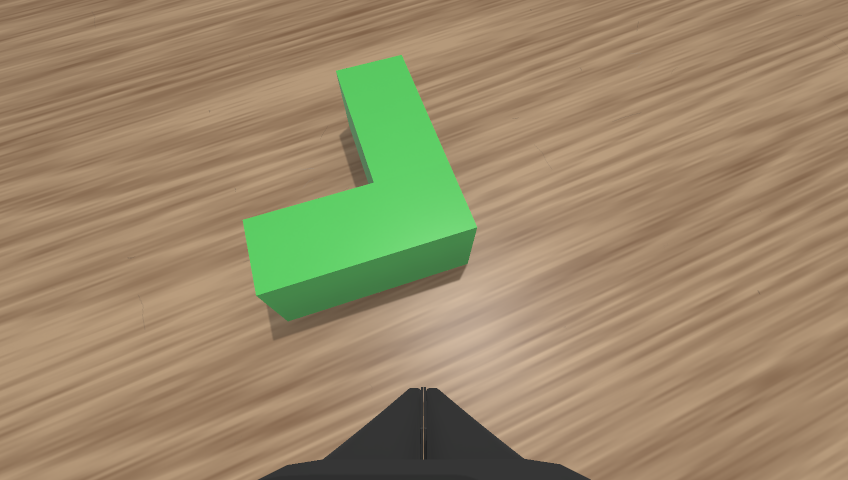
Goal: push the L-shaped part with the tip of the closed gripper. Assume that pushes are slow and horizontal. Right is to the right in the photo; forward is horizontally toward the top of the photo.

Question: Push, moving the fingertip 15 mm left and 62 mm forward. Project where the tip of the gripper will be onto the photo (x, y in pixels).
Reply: (385, 233)

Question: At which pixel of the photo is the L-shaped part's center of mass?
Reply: (377, 196)

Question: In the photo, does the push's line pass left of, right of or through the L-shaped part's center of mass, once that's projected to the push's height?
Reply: Through it

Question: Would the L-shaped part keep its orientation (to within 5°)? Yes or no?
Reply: Yes
